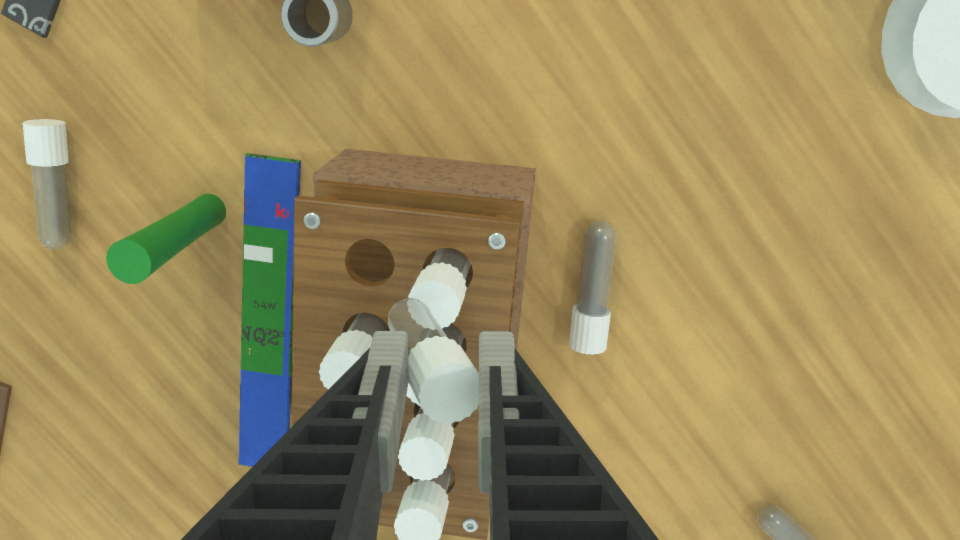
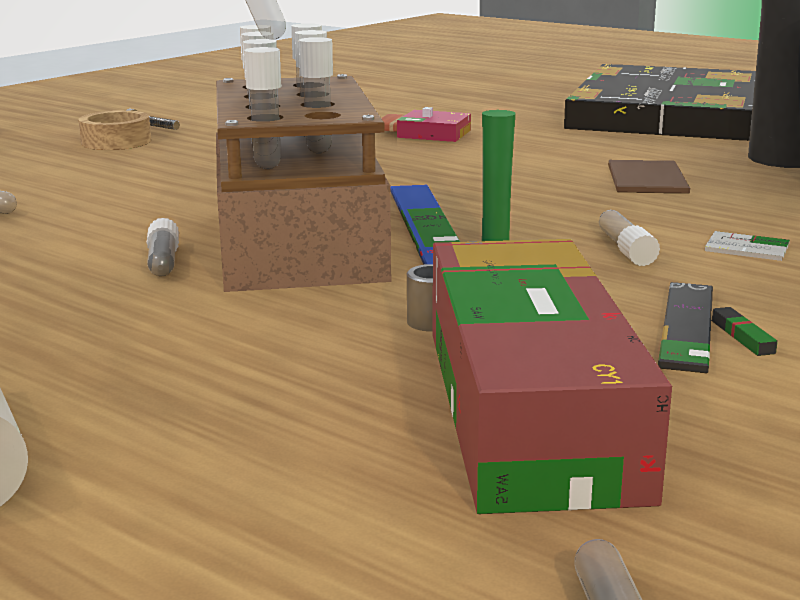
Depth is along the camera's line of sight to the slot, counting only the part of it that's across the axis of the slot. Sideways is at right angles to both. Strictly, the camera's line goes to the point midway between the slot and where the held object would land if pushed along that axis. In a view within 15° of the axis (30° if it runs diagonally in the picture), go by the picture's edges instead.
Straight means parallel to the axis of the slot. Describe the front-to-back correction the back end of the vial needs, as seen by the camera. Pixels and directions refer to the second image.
Leaning away from the camera

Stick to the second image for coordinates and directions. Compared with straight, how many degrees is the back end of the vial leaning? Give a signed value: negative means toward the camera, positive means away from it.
-4°

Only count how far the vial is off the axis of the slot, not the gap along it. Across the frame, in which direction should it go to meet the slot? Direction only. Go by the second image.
right

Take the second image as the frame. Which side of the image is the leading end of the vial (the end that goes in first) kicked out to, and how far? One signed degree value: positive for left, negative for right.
-22°
